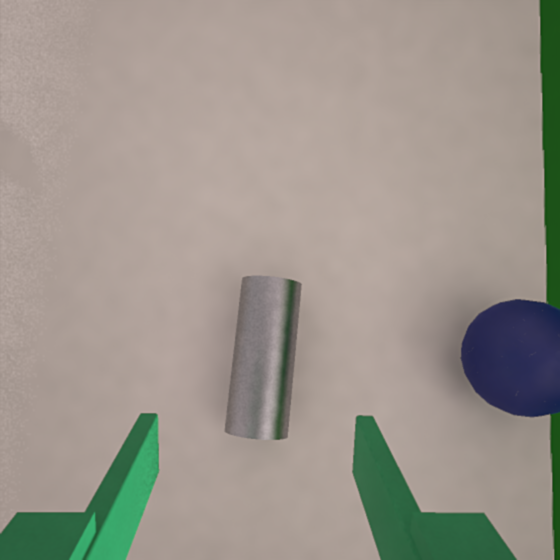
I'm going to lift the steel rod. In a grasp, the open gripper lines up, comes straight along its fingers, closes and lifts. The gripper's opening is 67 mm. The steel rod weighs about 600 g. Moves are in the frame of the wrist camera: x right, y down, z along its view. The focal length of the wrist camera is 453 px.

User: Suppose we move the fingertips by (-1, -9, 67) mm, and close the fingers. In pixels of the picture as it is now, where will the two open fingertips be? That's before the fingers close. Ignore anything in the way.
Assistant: (193, 375) and (330, 377)

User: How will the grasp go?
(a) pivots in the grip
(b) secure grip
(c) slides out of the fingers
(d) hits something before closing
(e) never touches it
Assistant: e
